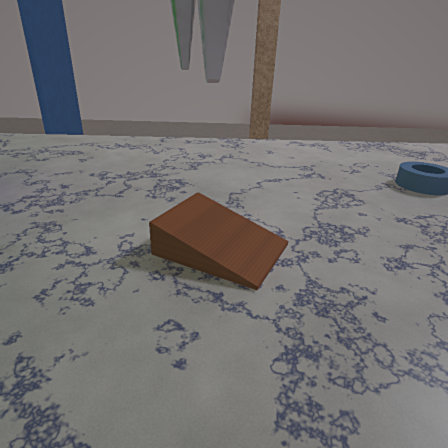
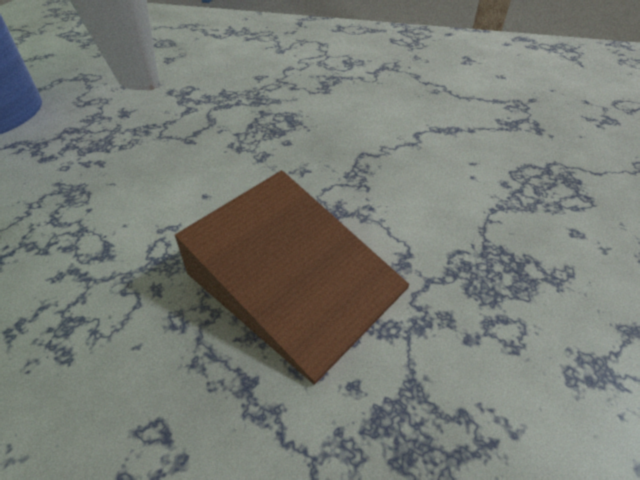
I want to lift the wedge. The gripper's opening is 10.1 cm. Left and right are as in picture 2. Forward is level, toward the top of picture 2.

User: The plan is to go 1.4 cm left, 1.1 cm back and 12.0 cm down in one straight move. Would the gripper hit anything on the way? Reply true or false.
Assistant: true
